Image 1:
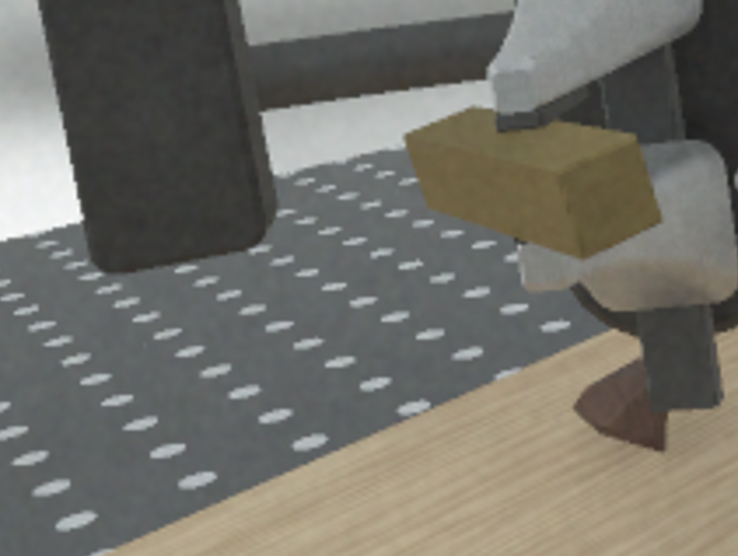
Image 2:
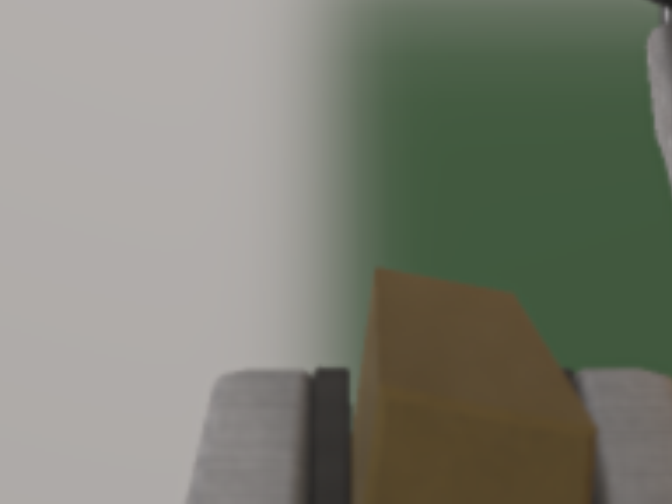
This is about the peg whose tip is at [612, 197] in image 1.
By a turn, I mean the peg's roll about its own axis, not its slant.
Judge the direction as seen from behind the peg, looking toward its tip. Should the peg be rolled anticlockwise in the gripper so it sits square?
Yes
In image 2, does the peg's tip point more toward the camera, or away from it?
Away
